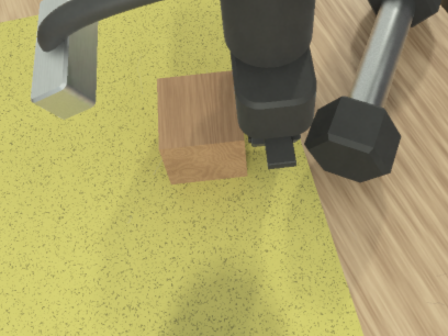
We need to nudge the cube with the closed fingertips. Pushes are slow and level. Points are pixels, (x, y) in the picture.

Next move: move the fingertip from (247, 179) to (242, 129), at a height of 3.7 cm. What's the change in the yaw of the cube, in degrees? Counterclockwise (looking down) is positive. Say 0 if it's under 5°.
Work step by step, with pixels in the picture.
In the picture, it goes mostly up.
The center of mass is at (203, 128). Projected to the push's height, it's at (201, 118).
The push's line passes right of the center of mass.
Pushing up, right of the center of mass, turns it counterclockwise.
Answer: 31
